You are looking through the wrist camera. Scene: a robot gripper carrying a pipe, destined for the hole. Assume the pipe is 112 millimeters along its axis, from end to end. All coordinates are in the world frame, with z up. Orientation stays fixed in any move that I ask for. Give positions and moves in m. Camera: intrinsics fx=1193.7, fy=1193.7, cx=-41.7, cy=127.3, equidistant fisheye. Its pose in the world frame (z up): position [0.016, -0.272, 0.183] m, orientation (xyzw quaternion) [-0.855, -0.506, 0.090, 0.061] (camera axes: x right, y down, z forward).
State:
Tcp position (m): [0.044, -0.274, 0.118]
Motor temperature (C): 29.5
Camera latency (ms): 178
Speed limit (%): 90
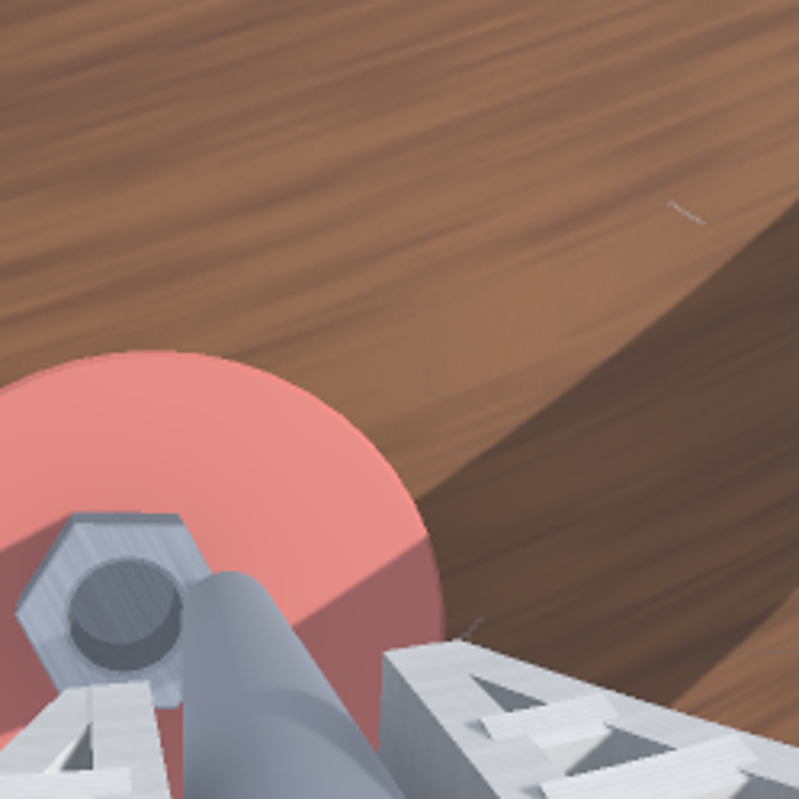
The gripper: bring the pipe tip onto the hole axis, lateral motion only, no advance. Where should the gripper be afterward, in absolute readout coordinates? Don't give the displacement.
[0.039, -0.285, 0.118]
